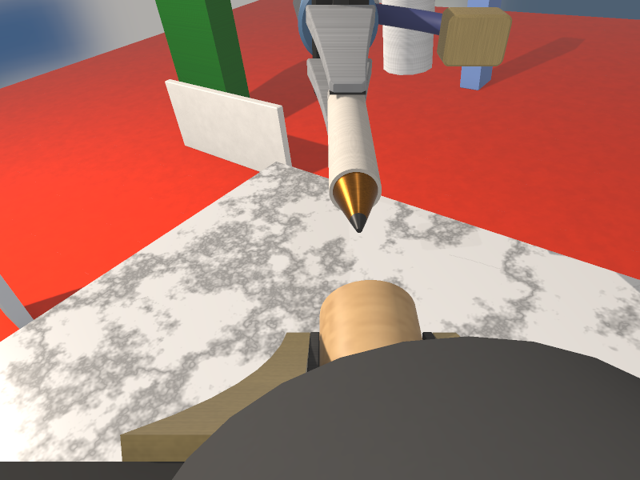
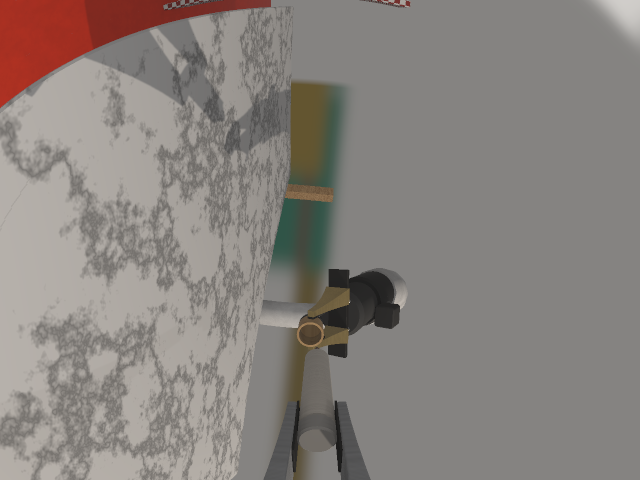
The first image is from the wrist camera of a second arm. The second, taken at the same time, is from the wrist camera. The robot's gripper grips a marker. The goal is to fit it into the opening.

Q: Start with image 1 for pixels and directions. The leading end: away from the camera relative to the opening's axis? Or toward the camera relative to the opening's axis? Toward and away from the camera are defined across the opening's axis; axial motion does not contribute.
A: toward
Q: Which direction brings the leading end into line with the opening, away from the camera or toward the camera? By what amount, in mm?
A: 6 mm away
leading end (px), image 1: (359, 230)
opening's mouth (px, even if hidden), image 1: (367, 314)
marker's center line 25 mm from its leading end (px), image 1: (354, 185)
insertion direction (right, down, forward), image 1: [0.00, 0.62, -0.78]
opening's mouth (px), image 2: (310, 334)
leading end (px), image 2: (317, 347)
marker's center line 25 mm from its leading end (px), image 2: (317, 361)
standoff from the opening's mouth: 28 mm
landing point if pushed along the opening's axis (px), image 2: (317, 335)
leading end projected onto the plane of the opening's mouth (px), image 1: (366, 297)
